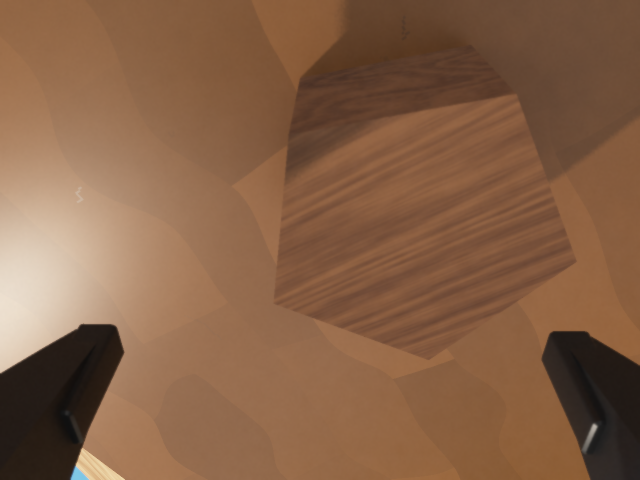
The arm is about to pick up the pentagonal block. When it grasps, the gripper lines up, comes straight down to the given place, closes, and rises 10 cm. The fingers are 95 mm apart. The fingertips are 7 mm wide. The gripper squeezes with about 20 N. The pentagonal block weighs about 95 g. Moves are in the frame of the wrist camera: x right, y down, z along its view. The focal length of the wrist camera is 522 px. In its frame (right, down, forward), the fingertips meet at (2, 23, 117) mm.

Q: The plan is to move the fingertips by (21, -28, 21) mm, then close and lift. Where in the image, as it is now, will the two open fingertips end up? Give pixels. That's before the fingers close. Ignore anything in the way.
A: (230, 219) and (591, 222)

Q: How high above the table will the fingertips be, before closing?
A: 28 mm

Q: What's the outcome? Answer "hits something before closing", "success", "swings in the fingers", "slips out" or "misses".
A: success

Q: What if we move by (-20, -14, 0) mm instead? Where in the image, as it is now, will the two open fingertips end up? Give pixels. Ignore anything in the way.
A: (32, 276) and (453, 282)

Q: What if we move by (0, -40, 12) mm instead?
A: (139, 168) and (523, 171)

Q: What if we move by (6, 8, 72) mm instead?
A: (211, 324) and (473, 328)
